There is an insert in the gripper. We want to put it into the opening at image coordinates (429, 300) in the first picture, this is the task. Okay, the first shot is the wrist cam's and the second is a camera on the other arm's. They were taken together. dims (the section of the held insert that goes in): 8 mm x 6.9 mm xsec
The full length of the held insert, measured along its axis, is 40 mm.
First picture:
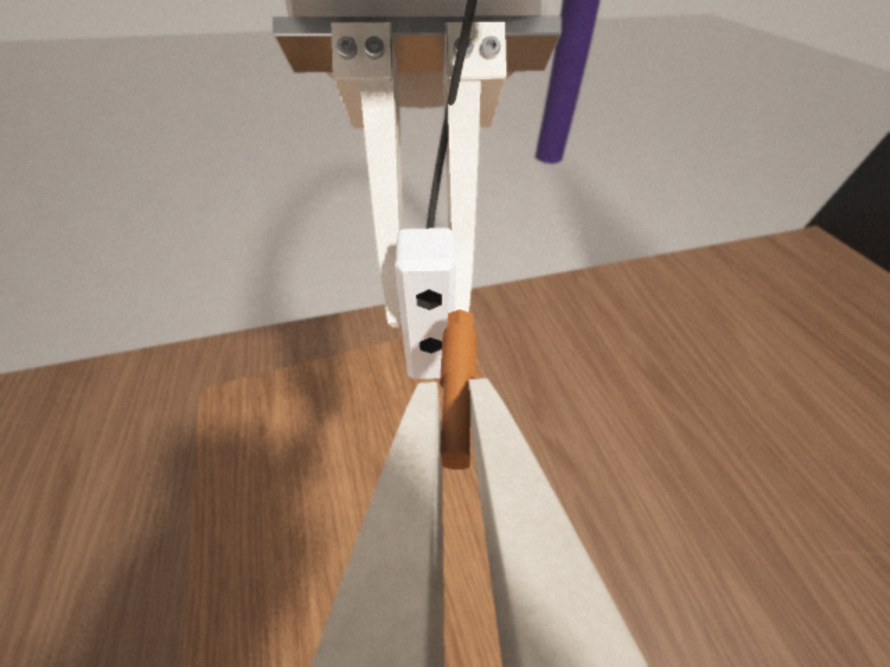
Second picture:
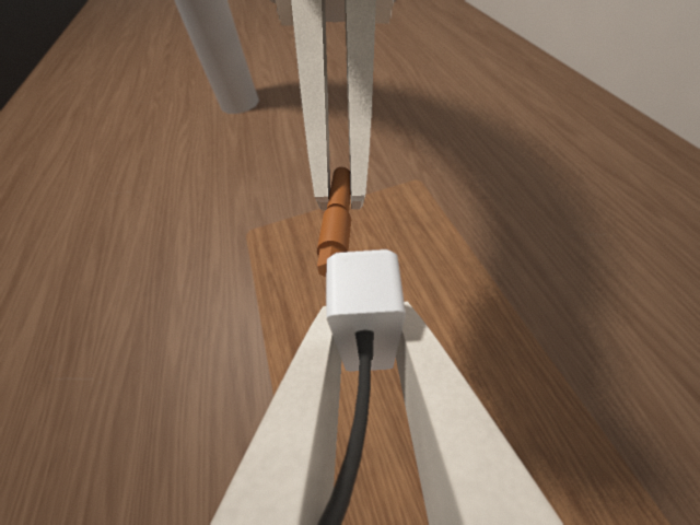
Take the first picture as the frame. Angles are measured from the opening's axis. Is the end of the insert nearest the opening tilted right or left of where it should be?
right
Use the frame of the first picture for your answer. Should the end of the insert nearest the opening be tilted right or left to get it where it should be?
left
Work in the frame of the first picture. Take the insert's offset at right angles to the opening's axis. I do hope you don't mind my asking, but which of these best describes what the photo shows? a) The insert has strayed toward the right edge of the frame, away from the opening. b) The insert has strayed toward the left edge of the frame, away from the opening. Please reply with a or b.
a
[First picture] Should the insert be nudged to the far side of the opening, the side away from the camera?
No
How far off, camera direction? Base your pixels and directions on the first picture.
4.1 mm too far from the camera.
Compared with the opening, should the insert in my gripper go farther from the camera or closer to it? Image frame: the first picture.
It should go closer to the camera.
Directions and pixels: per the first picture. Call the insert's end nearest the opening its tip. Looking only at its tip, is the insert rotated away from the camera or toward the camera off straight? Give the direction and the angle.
Toward the camera, 6°
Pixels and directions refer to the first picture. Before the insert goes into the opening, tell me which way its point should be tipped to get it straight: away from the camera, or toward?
Away
